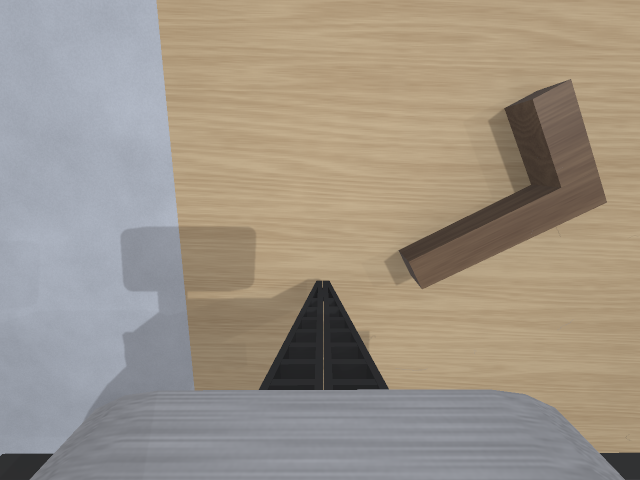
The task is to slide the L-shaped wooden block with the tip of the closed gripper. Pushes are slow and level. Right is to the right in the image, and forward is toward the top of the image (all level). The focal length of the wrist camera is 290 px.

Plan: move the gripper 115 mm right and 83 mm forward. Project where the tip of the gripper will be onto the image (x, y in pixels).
(585, 119)

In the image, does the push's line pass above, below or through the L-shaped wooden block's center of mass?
Above it

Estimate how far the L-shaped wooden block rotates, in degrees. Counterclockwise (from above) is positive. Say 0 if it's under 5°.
-21
